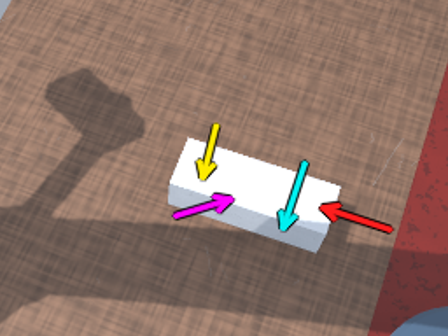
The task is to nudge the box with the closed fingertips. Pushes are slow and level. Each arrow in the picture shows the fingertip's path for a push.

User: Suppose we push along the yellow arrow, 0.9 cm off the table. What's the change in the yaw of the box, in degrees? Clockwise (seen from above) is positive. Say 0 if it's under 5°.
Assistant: -24
